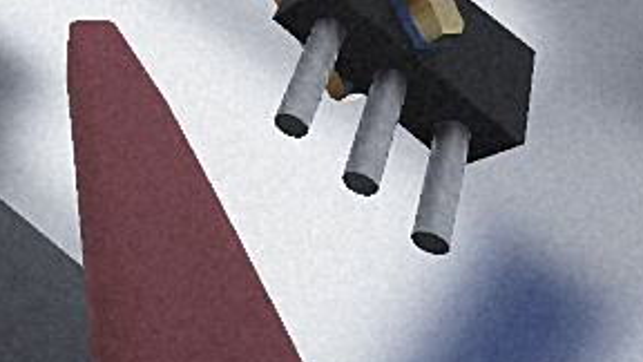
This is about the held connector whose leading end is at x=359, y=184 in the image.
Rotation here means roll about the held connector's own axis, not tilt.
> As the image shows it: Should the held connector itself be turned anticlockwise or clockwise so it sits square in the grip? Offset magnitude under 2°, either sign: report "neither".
Anticlockwise
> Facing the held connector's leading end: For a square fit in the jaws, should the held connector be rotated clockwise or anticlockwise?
Anticlockwise
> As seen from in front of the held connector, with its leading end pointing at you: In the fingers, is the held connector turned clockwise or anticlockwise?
Clockwise
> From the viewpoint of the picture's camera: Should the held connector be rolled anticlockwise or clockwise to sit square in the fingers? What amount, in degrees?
Anticlockwise, 5°
